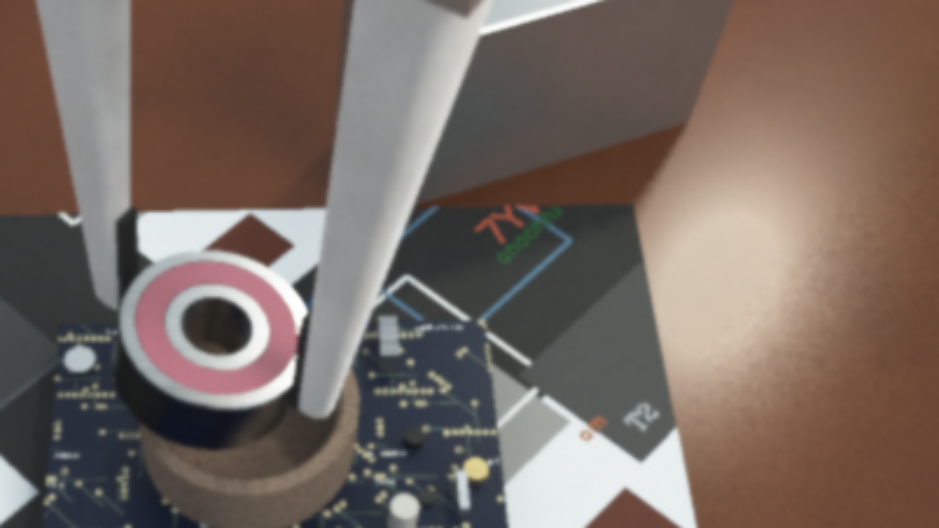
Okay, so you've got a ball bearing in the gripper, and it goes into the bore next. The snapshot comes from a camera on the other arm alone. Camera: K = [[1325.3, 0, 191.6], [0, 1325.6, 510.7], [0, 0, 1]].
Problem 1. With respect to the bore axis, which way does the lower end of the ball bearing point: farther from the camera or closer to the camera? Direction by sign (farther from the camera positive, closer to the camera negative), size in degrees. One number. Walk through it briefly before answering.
If it were straight, the ball bearing would be seen about 36° from end-on
It's seen about 36° from end-on
Its top leans 36 - 36 = 0°
=> 0

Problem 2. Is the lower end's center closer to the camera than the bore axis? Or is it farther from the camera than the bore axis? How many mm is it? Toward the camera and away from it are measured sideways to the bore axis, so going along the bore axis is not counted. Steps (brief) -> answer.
Lower end at (204, 371), bore at (247, 398)
Gap along the axis ≈ 10.8 mm
Pushed straight in, it lands at (206, 400)
Its miss has a component of 0.1 px closer to the camera
Scale that way ≈ 3.88 px/mm
Offset = 0.1 / 3.88 = 0.0 mm
=> 0.0 mm

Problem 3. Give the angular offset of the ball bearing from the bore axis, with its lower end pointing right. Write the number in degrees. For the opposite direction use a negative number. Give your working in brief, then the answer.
Lower end at (204, 371)
10 mm back along its center line: (212, 342)
If it were straight, that would be at (202, 341)
The difference has a component of 10.0 px right
At about 5.01 px/mm, that's 10.0 / 5.01 = 2.0 mm
Its top leans asin(2.0 / 10) = 12° that way, so its lower end points left
=> -12

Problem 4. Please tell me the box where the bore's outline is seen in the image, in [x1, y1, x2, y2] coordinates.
[157, 326, 338, 476]

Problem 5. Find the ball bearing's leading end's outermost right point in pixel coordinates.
(295, 377)

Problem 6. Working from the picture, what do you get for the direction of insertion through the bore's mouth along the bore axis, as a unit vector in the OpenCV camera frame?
[0.05, 0.49, 0.87]

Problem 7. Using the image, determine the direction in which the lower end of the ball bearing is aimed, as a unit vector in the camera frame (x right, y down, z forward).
[-0.15, 0.48, 0.86]

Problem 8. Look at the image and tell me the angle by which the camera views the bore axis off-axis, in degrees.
34
